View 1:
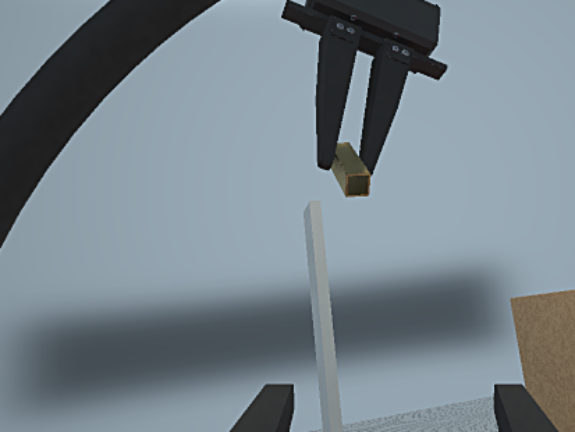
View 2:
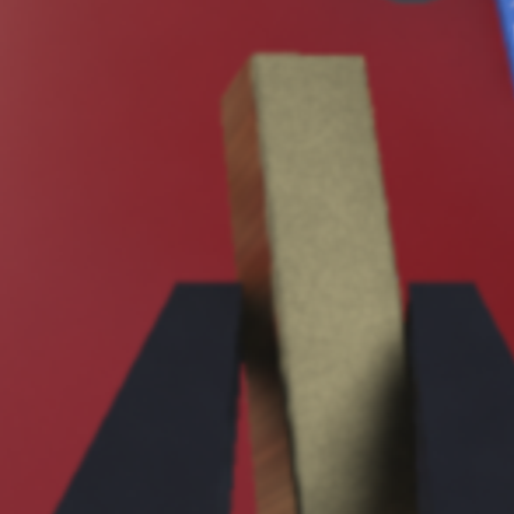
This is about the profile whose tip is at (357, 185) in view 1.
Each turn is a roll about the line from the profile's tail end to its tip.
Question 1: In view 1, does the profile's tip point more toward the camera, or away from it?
Toward
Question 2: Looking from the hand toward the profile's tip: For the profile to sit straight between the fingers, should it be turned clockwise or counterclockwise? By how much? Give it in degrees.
18 deg counterclockwise
